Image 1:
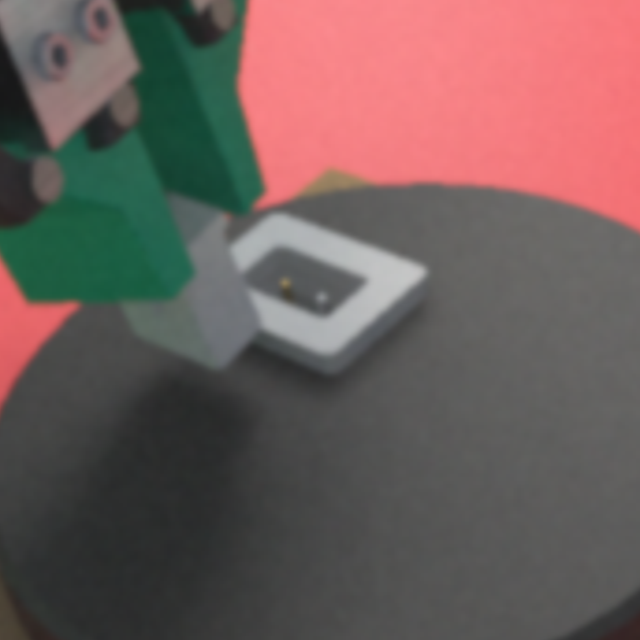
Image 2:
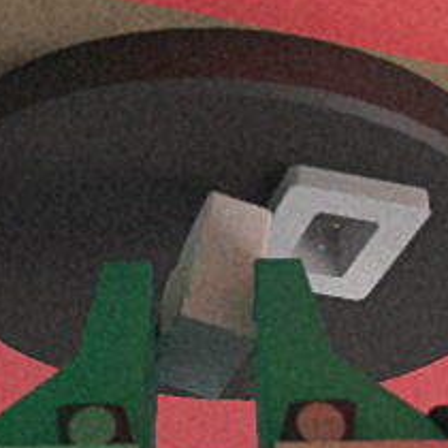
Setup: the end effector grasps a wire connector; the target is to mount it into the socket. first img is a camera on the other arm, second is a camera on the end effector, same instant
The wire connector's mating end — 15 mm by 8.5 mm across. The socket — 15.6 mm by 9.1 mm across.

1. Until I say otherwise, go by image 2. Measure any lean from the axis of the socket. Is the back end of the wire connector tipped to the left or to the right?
left
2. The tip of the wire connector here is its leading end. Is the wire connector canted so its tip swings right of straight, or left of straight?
Right
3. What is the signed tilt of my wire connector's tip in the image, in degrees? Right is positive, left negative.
8°
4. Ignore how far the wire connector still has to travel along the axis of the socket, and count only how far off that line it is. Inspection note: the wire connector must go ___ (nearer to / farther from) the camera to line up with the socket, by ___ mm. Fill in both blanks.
Farther from, 7 mm
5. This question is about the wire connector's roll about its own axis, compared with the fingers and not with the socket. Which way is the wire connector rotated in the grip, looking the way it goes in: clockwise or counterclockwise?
clockwise
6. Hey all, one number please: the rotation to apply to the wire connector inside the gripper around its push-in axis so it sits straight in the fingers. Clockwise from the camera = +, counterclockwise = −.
-17°
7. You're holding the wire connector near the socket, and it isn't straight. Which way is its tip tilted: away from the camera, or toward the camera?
away
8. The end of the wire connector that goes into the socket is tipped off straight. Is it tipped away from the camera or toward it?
away
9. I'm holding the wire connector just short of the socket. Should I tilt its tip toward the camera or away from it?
Toward the camera.
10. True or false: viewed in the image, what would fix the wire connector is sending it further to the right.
True
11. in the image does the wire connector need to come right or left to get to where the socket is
right
